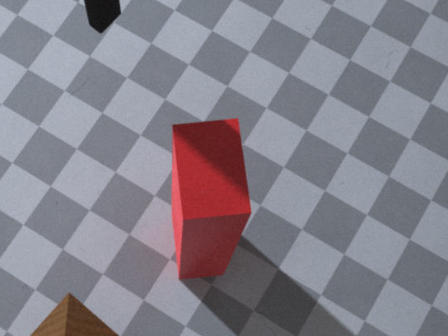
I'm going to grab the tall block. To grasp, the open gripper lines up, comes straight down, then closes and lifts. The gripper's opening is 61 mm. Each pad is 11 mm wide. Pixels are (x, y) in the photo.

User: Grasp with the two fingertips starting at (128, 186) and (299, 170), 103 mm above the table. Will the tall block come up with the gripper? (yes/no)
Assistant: yes
